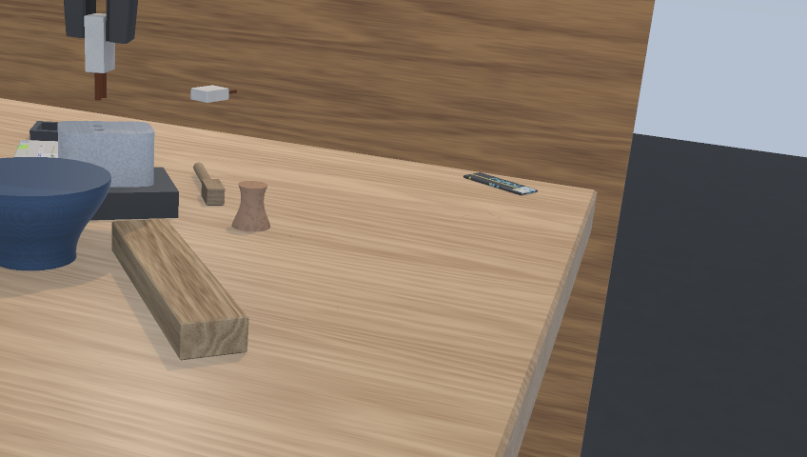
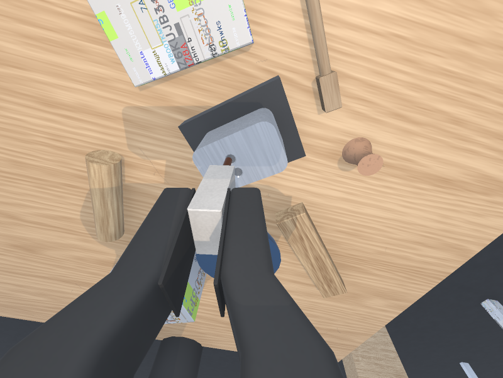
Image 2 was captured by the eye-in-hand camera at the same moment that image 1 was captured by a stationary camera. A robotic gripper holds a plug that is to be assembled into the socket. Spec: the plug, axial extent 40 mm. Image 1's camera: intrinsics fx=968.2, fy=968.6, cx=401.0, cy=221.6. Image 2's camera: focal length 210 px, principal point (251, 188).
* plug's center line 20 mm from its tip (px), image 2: (220, 194)

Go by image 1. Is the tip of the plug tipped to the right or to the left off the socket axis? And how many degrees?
right, 1°
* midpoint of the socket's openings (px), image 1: (98, 127)

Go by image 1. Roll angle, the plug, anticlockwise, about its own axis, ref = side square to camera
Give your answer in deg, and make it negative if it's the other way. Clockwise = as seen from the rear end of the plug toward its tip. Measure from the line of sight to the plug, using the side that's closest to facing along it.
-18
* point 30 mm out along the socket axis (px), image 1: (98, 65)

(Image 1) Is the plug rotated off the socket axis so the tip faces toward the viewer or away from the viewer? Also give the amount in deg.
toward, 1°
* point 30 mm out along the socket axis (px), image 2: (225, 201)

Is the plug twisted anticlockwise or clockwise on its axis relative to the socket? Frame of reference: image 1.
clockwise
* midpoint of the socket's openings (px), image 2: (234, 166)
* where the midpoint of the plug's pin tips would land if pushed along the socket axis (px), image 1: (100, 125)
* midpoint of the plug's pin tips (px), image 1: (100, 98)
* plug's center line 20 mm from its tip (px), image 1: (100, 57)

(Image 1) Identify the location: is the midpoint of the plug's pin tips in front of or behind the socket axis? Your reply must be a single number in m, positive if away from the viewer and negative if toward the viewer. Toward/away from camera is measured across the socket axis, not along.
0.0053

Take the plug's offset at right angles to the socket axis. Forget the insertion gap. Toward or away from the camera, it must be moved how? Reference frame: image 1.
Toward the camera
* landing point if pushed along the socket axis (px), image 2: (232, 156)
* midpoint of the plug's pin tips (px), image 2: (229, 168)
